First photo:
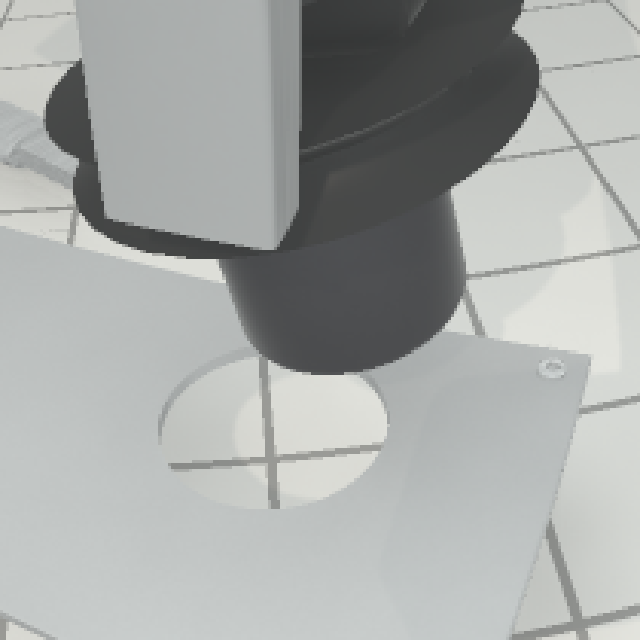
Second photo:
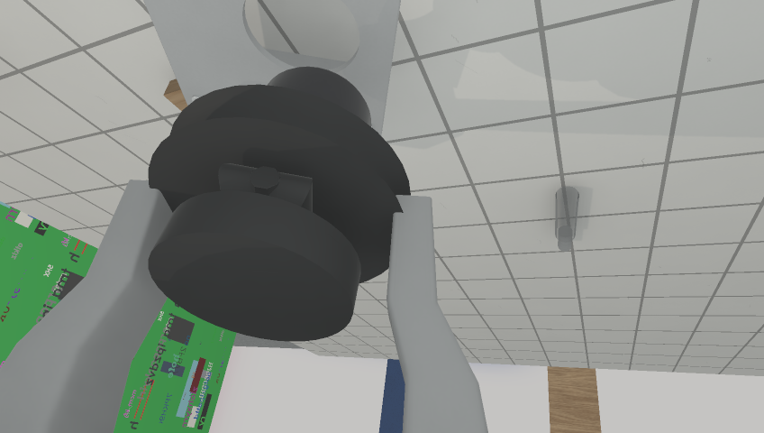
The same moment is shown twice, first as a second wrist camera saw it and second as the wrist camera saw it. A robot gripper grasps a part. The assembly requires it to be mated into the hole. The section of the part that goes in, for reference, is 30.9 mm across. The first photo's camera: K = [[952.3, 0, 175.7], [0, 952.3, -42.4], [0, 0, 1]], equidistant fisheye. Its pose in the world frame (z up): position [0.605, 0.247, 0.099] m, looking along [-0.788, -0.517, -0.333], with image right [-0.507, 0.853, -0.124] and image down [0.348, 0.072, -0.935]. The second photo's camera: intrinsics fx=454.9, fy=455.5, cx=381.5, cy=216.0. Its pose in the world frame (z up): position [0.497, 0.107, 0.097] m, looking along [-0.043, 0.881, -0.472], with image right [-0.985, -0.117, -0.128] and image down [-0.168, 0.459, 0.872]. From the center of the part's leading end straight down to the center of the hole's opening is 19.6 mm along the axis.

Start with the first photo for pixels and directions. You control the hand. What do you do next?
Swing the part's rear end 11 degrees right and 4 degrees toward the camera, pivoting on its tip. Move the part 12.4 mm left and 3.2 mm toward the camera. Then guide it straight in.
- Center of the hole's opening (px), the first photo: (272, 420)
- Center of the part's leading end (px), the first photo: (355, 299)
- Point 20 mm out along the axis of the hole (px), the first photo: (262, 320)
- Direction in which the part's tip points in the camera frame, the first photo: [0.30, 0.92, 0.25]
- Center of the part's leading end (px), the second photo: (317, 113)
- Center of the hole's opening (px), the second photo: (301, 32)
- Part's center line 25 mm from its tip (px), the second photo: (295, 175)
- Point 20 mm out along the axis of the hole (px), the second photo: (285, 84)
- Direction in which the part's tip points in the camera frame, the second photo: [0.13, -0.76, 0.64]
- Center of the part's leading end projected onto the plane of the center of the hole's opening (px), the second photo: (330, 63)
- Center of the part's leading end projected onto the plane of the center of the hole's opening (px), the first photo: (357, 398)
